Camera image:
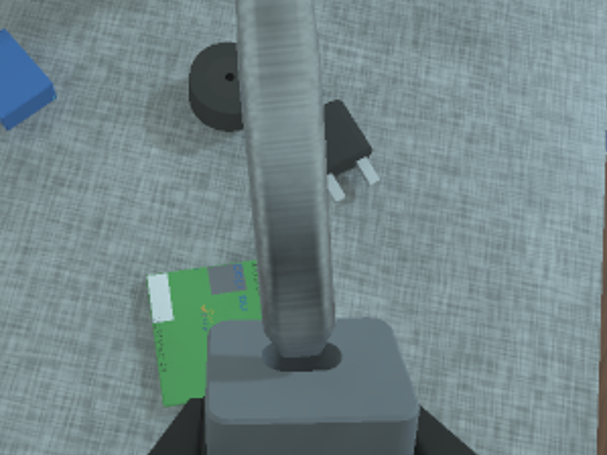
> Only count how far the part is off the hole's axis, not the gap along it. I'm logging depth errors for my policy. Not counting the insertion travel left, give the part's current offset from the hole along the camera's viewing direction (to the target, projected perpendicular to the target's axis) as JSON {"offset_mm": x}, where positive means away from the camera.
{"offset_mm": -3.2}
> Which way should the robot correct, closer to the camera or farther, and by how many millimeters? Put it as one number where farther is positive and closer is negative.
+3.2 mm
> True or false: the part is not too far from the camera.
True
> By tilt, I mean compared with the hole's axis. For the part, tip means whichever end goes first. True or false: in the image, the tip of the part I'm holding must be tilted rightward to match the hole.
False
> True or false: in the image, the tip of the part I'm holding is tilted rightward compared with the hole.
True
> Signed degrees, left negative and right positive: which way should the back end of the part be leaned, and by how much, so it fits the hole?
+5.6°
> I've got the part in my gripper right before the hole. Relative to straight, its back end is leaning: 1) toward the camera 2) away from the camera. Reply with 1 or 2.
2
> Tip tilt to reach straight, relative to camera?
8.4° away from the camera.
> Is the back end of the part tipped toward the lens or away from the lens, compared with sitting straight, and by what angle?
Away from the lens, 8.4°
